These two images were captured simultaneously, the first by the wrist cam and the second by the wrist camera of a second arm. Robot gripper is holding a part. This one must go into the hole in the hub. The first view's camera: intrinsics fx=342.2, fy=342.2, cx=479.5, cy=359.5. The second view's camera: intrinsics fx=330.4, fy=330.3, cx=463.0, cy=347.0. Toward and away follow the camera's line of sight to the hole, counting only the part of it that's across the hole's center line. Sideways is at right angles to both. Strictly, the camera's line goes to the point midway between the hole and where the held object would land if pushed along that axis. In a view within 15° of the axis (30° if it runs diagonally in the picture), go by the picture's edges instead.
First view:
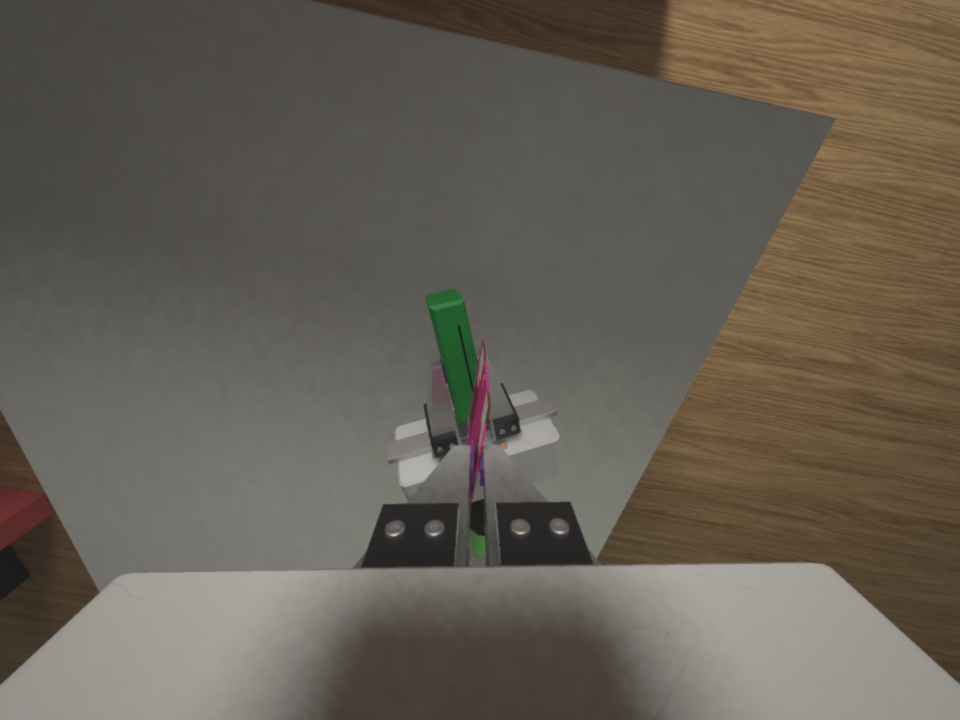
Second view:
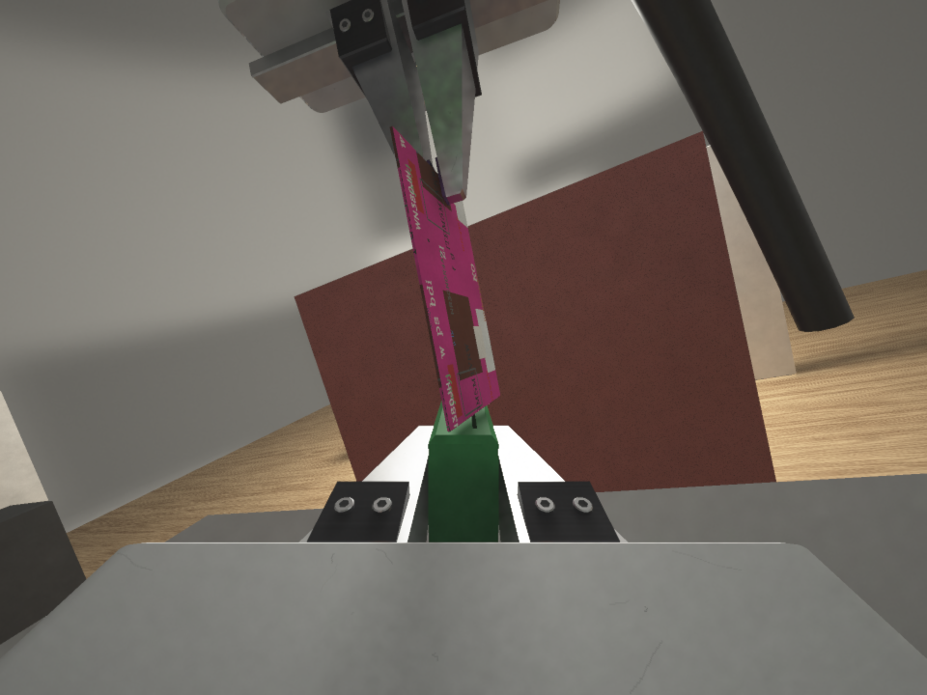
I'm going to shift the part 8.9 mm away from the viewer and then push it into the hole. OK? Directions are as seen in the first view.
No. That move goes the wrong way. Swing the part's back end 10° to the right and 7° away from the viewer, pivoting on its tip. Roll it 21° anticlockwise, as seen from its back end. Shift the part 8.9 mm toward the viewer. Then guide it straight in.

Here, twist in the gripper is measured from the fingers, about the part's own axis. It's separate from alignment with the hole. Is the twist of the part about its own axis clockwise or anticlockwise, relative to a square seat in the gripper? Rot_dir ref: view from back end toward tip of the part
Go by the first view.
Clockwise
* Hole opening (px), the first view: x=468, y=369
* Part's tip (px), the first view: x=475, y=382
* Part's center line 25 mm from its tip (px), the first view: x=475, y=400
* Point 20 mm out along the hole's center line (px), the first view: x=475, y=383
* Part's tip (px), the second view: x=479, y=410
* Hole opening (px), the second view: x=472, y=407
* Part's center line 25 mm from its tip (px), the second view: x=466, y=339
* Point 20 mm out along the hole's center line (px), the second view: x=472, y=353
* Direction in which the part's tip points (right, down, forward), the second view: [0.19, 0.98, -0.03]
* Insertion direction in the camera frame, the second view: [0.00, 1.00, 0.05]
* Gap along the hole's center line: 1.0 mm
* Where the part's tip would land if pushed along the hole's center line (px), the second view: x=479, y=412
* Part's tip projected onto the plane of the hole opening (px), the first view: x=475, y=381

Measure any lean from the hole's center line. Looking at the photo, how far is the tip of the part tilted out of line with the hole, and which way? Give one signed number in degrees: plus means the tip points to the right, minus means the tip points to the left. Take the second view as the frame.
11°
